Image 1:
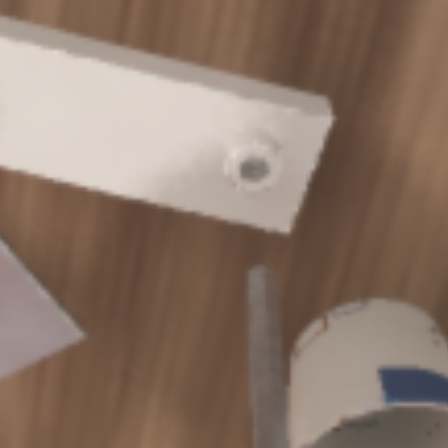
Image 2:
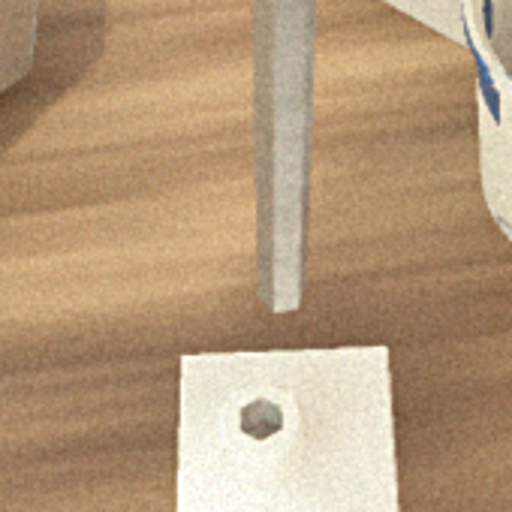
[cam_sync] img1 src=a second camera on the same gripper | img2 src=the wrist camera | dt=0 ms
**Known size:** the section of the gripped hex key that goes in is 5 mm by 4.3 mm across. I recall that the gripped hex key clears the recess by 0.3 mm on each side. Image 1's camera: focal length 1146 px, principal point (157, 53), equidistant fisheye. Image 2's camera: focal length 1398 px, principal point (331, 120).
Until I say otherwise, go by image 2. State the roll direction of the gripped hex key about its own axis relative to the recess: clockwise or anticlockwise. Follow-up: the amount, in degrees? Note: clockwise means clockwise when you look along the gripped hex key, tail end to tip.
20° clockwise

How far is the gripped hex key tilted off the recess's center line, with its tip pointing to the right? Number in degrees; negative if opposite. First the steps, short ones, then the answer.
Tip at (282, 293)
30 mm back along its center line: (283, 105)
If it were straight, that would be at (263, 104)
The difference has a component of 19.8 px to the right
At about 12.22 px/mm, that's 19.8 / 12.22 = 1.6 mm
Its tail end leans asin(1.6 / 30) = 3° that way, so its tip points to the left
Final answer: -3

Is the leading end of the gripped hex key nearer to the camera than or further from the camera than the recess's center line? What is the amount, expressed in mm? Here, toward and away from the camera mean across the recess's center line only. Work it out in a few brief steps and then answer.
Image 2: tip at (282, 293), recess at (260, 418)
Image 1: tip at (260, 276), recess at (254, 169)
Let g be the gap along the axis, d the offset away from image 2's camera, and s the offset to the right in image 2
s ≈ 3.8 mm
In image 2 it looks 11.7 mm out along the axis: 0.44 g + 0.9 d - 0.02 s = 11.7
In image 1 it looks -0.9 mm across the axis (right is positive): 0.95 d - 0.31 s = -0.9
Solving: g = 26.2 mm, d = 0.3 mm
Final answer: 0.3 mm further

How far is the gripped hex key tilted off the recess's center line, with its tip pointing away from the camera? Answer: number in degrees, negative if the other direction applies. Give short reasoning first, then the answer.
If it were straight, the gripped hex key would be seen about 31° from end-on
It's seen about 31° from end-on
Its tail end leans 31 - 31 = 0°
Final answer: 0
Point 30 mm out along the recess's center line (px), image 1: (266, 271)
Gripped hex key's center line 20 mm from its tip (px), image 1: (266, 364)
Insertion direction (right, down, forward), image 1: [0.01, -0.42, 0.91]
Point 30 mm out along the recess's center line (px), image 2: (241, 280)
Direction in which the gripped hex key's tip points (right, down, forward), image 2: [-0.03, 0.61, 0.79]
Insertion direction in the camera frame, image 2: [0.02, 0.61, 0.79]
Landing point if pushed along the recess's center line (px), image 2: (293, 412)
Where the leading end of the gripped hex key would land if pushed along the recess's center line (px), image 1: (251, 188)
